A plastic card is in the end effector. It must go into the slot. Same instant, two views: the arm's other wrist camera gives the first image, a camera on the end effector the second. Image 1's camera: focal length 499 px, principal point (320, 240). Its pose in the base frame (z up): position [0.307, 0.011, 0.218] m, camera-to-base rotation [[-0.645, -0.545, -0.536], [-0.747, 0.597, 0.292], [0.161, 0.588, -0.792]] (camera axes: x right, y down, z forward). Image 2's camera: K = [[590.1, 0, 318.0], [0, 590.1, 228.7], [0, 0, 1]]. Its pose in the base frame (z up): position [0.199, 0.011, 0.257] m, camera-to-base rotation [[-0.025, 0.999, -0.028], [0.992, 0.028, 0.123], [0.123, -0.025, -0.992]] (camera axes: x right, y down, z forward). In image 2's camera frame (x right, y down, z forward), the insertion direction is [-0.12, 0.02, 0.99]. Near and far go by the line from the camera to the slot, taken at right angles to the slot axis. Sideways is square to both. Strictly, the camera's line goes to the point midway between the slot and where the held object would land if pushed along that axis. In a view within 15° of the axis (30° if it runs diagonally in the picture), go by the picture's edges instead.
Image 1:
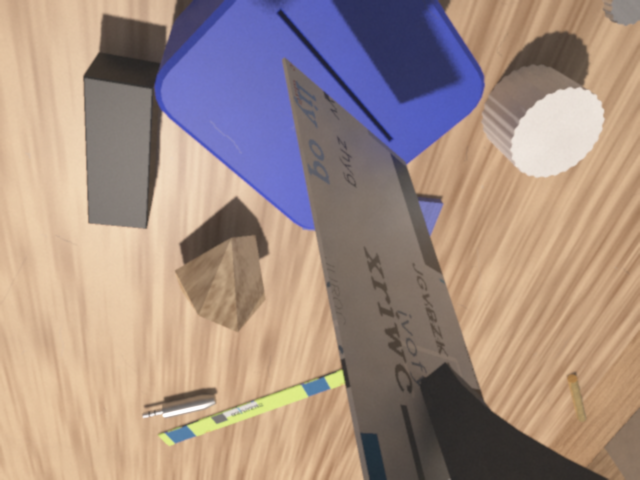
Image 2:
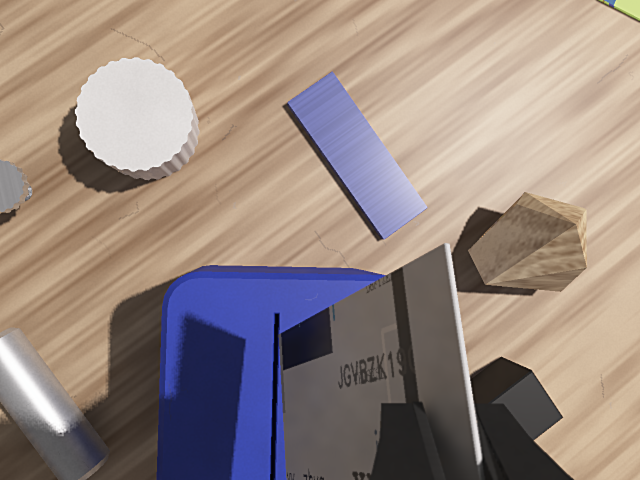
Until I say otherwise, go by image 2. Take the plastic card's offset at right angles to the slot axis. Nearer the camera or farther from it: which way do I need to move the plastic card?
Nearer the camera.

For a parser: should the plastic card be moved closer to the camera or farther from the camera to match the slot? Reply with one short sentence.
It should be moved closer to the camera.

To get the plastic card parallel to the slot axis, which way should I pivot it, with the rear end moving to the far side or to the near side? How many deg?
Far side, 15°

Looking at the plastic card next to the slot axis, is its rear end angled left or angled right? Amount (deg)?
Right, 17°

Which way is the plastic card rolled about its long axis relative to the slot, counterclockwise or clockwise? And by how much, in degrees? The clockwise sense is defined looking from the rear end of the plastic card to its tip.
Counterclockwise, 1°

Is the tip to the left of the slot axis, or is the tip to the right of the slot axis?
Right

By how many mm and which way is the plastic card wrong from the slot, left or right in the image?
1.1 mm right
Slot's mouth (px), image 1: (340, 81)
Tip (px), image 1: (352, 117)
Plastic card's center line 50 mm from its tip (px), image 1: (401, 292)
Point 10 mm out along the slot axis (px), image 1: (347, 93)
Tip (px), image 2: (285, 436)
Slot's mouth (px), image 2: (274, 400)
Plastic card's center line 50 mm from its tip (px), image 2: (365, 433)
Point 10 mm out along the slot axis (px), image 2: (276, 409)
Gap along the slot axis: 0.0283 m
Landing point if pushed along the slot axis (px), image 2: (279, 407)
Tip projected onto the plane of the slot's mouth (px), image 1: (332, 80)

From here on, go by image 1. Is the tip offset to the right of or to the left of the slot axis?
Left

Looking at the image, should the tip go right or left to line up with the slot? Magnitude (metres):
Right, 0.0019 m
